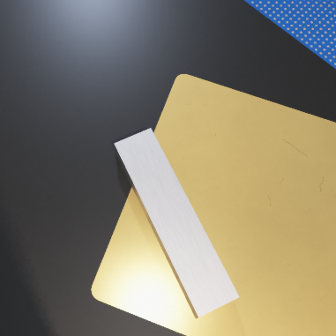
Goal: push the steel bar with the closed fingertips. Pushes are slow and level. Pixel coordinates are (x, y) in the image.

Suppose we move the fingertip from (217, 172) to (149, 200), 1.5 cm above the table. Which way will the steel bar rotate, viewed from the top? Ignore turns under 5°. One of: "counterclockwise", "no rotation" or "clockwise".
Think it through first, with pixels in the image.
In the image, it goes mostly left.
The center of mass is at (172, 218).
The push's line passes above the center of mass.
Pushing left, above the center of mass, turns it counterclockwise.
Answer: counterclockwise
